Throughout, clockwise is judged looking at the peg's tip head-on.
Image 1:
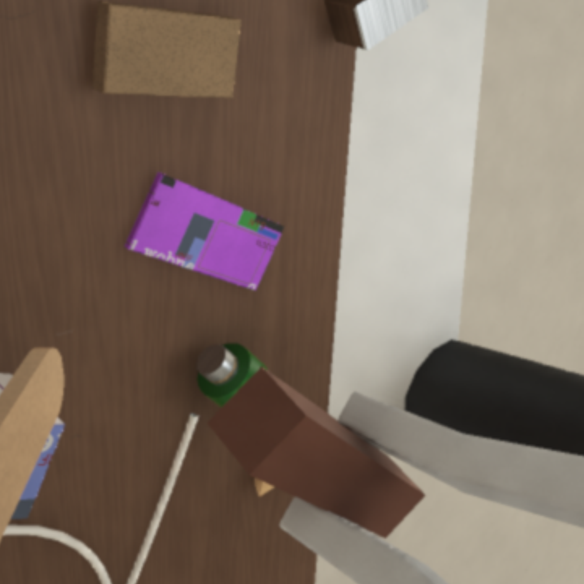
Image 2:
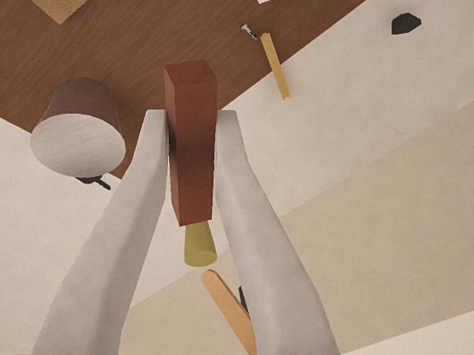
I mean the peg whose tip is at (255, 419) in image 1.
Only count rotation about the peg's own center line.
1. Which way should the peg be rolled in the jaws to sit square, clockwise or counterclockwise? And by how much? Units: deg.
Counterclockwise, 17 deg

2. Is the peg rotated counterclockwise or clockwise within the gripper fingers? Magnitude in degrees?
Clockwise, 17 deg
